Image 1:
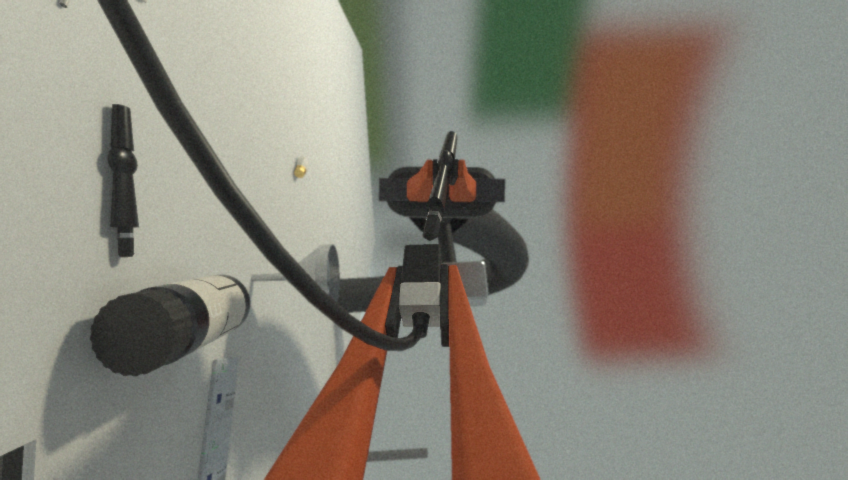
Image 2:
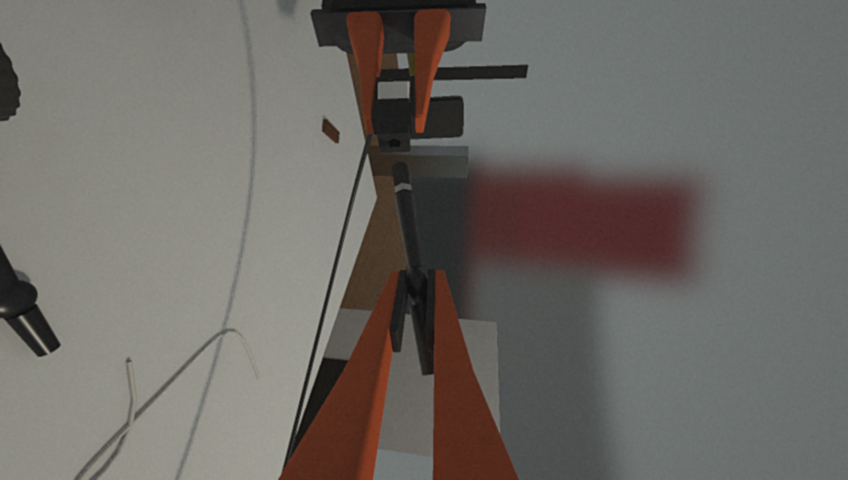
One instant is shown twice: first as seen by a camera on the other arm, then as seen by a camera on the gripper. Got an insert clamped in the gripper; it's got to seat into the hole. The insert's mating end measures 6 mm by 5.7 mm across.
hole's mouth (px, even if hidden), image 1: [423, 256]
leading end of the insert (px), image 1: [429, 236]
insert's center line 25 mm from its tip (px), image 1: [438, 195]
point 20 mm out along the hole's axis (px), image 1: [425, 218]
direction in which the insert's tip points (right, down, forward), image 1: [-0.19, 0.70, -0.69]
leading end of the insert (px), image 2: [399, 164]
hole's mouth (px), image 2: [394, 143]
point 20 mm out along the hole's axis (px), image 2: [393, 189]
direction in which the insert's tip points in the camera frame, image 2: [-0.15, -0.94, 0.31]
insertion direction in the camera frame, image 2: [-0.01, -0.95, 0.31]
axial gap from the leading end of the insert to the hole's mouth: 9.1 mm
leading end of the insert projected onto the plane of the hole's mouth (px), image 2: [399, 143]
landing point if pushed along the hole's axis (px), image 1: [428, 255]
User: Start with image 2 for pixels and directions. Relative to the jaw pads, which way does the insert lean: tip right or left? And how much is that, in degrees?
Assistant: left, 7.9°
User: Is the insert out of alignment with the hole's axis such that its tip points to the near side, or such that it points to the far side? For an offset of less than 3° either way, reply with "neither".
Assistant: neither
